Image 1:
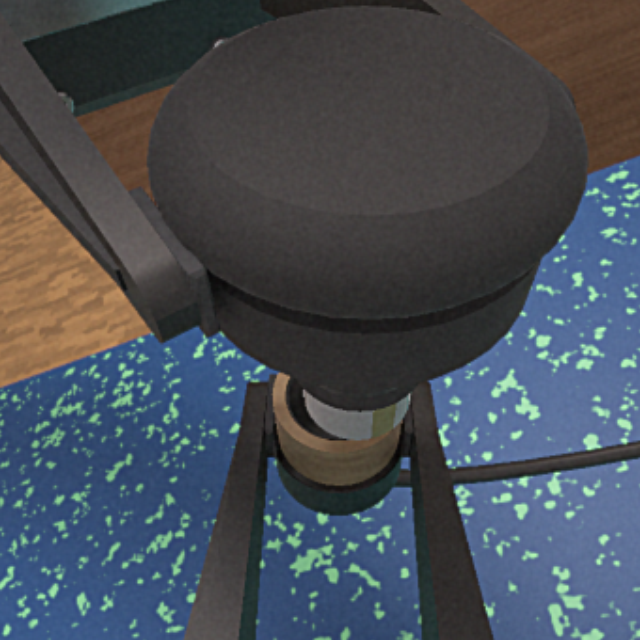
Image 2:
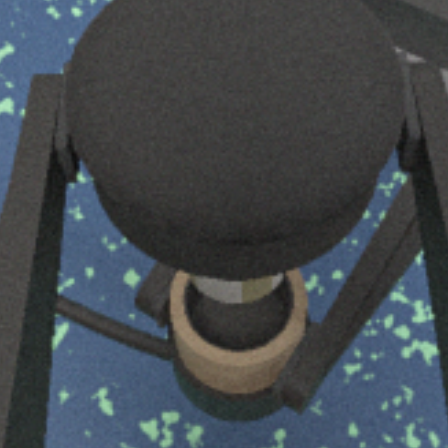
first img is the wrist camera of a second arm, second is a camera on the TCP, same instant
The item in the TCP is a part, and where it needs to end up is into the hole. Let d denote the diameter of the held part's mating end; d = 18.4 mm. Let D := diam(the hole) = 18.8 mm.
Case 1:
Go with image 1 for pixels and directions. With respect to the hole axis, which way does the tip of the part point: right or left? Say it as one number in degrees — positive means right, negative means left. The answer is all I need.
0
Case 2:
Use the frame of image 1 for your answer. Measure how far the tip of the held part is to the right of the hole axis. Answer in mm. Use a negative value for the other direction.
3
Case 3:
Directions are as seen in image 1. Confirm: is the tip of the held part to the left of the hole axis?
No
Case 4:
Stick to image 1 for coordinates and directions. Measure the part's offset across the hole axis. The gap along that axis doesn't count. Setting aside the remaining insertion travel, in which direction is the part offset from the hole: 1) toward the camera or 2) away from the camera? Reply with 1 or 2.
1
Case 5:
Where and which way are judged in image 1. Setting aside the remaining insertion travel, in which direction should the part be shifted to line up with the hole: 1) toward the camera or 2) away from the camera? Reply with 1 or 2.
2
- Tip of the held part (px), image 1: [357, 395]
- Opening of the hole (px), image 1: [338, 393]
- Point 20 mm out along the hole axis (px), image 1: [338, 325]
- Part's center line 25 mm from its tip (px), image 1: [360, 301]
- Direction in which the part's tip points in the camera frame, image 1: [0.01, 0.56, 0.83]
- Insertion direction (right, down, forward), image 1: [0.00, 0.56, 0.83]
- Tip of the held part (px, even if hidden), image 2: [236, 257]
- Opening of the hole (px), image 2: [238, 298]
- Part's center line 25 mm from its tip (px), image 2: [235, 184]
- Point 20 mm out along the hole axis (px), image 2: [237, 245]
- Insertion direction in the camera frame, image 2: [0.02, 0.62, 0.78]
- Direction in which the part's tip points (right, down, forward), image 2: [0.01, 0.62, 0.78]
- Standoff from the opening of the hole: 6 mm
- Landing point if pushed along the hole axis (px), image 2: [236, 271]
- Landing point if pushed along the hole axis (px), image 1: [356, 412]
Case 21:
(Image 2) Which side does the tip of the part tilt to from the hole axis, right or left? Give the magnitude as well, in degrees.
0 degrees
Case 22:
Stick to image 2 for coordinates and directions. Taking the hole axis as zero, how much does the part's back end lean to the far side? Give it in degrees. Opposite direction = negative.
0
